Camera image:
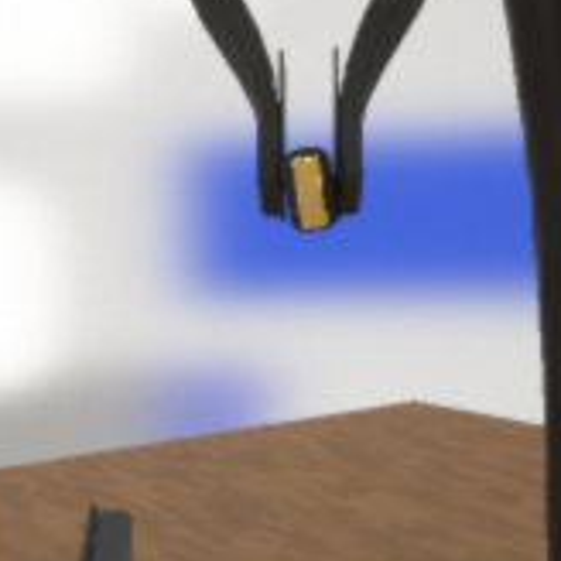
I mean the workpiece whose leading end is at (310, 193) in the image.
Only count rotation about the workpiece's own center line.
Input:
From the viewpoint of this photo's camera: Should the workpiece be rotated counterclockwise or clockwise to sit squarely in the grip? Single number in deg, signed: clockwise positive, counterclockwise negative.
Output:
7.6

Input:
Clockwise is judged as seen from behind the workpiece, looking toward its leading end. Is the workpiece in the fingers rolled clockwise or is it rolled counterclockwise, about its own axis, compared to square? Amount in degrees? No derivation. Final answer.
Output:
clockwise, 7.6°
